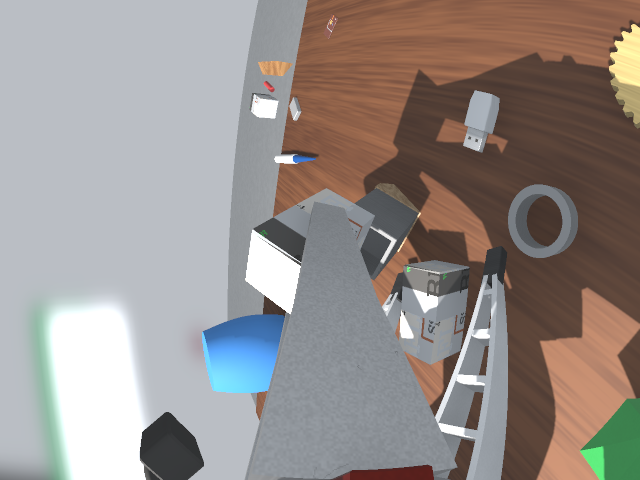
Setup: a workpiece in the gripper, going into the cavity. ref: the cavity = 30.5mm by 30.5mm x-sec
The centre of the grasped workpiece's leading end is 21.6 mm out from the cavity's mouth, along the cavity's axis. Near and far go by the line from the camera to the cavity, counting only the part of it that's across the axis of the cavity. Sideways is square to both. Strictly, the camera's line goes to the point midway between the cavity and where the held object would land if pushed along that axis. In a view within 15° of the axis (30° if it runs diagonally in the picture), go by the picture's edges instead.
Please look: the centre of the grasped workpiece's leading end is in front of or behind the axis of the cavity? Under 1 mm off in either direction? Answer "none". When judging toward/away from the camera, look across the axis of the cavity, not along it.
in front
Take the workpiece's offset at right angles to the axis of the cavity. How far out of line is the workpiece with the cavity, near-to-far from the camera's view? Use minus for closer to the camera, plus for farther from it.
-17.1 mm
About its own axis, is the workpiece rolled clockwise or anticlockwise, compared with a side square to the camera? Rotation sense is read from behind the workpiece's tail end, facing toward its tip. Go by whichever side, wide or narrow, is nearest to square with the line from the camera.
anticlockwise
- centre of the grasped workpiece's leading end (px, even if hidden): x=342, y=223
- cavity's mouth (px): x=360, y=246
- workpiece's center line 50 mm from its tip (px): x=284, y=268
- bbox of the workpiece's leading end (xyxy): [315, 189, 373, 256]
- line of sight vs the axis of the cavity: 38°
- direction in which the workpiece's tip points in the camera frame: [0.54, -0.41, 0.73]
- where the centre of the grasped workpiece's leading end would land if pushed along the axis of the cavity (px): x=360, y=210
